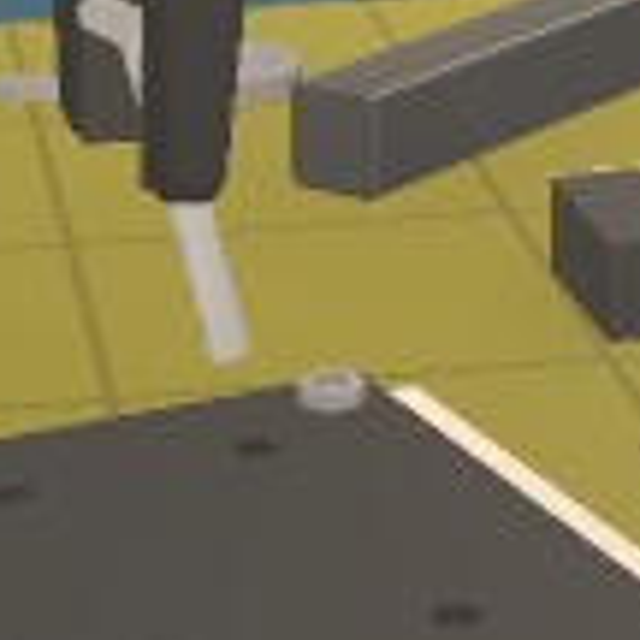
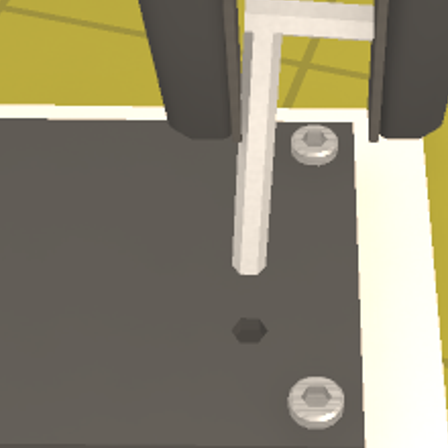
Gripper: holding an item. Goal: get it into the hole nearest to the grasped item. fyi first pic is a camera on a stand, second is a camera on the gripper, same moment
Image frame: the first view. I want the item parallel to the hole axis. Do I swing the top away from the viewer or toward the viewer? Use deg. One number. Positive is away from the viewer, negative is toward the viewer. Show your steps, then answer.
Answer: If it were straight, the item would be seen about 70° from end-on
It's seen about 69° from end-on
Its top leans 70 - 69 = 1° toward the viewer, so its leading end points away from the viewer
Answer: 1
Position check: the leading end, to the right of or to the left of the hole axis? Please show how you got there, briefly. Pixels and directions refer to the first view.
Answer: Leading end at (230, 357), hole at (255, 447)
Gap along the axis ≈ 9.1 mm
Pushed straight in, it lands at (233, 451)
Its miss has a component of 22.3 px to the left
Scale that way ≈ 11.1 px/mm
Offset = 22.3 / 11.1 = 2.0 mm
Answer: Left
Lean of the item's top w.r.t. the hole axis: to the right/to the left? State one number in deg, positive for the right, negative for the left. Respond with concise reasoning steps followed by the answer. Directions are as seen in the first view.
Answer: Leading end at (230, 357)
30 mm back along its center line: (143, 45)
If it were straight, that would be at (217, 32)
The difference has a component of 74.5 px to the left
At about 11.51 px/mm, that's 74.5 / 11.51 = 6.5 mm
Its top leans asin(6.5 / 30) = 13° that way, so its leading end points to the right
Answer: -13
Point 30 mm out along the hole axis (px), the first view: (244, 129)
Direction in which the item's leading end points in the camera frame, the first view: [0.24, 0.93, 0.29]
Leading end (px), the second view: (248, 267)
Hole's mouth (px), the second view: (249, 330)
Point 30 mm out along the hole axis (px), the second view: (244, 147)
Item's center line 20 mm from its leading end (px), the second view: (258, 115)
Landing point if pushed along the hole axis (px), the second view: (250, 316)
